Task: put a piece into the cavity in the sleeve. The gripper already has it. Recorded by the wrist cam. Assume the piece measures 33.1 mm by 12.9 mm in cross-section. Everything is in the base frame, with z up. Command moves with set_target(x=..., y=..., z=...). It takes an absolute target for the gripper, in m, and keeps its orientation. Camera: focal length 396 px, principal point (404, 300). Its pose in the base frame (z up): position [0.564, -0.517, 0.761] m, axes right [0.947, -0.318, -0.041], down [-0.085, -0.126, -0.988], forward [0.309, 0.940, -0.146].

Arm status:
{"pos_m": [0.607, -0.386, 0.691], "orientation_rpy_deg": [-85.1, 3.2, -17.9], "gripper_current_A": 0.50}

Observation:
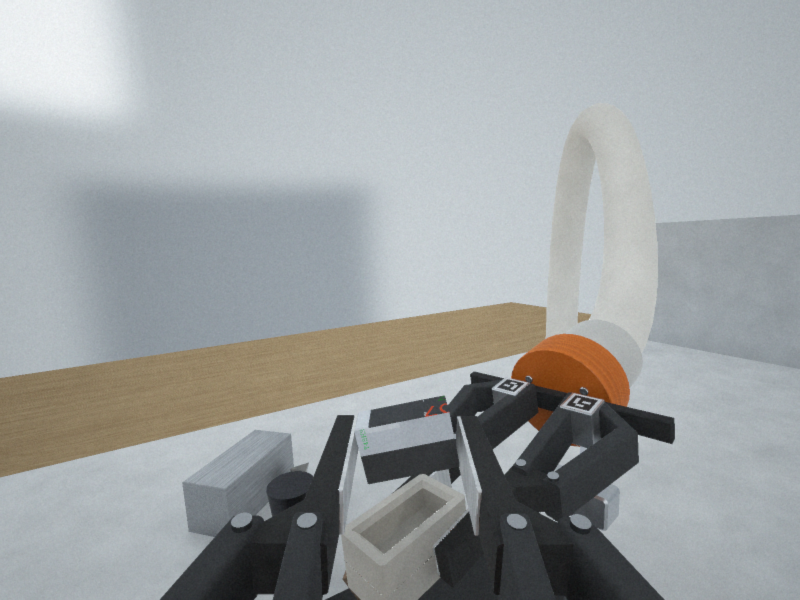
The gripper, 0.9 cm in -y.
set_target(x=0.607, y=-0.395, z=0.691)
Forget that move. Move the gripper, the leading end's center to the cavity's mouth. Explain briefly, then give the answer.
Now at [0.607, -0.386, 0.691]
Move by [-0.002, 0.007, -0.023]
x: 0.607 - 0.002 = 0.605
y: -0.386 + 0.007 = -0.379
z: 0.691 - 0.023 = 0.668
Final answer: set_target(x=0.605, y=-0.379, z=0.668)
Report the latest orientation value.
[-85.1, 3.2, -17.9]
